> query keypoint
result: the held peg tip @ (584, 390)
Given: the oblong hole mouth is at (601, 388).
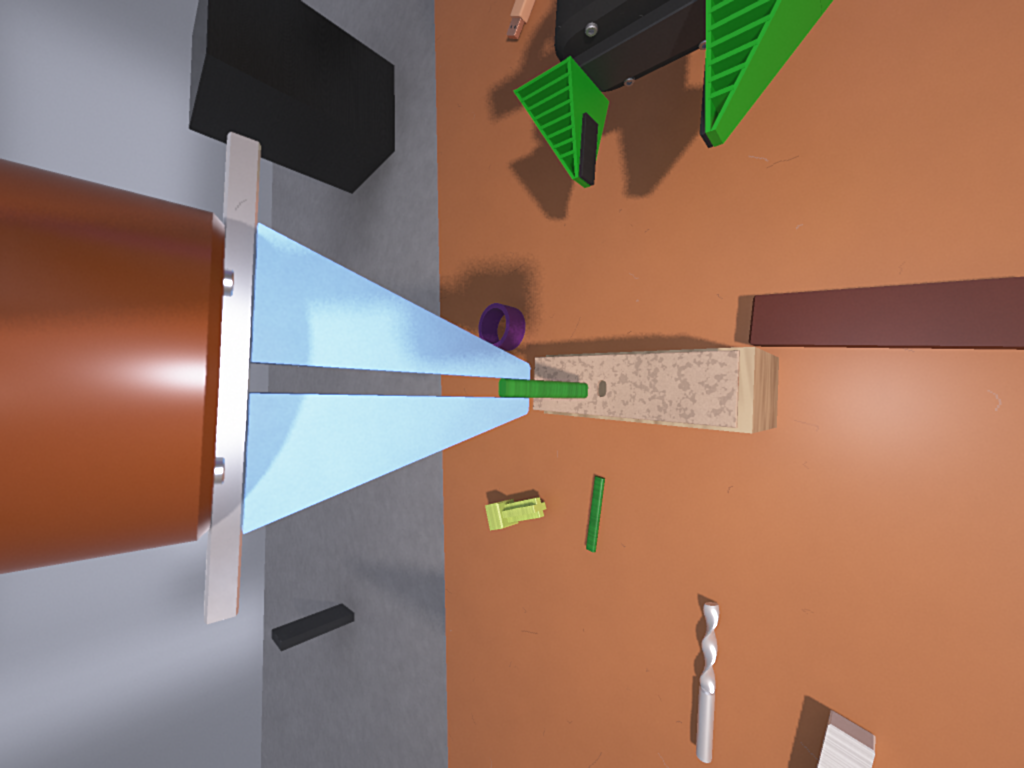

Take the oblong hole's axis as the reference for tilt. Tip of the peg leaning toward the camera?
Yes

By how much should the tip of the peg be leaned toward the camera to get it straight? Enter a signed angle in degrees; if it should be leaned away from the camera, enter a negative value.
-3°

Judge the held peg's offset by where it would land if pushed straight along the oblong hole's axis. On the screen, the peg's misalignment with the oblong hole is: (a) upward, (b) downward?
(b) downward

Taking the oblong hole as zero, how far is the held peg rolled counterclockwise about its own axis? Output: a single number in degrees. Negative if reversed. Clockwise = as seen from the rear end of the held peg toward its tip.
0

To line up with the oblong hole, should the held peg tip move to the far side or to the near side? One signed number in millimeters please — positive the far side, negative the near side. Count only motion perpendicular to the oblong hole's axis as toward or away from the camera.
0
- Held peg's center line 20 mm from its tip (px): (554, 389)
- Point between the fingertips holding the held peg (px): (526, 388)
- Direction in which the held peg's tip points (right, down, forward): [0.73, 0.03, 0.68]
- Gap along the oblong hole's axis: 15 mm
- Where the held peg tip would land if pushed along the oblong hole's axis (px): (602, 391)
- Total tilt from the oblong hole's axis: 3°
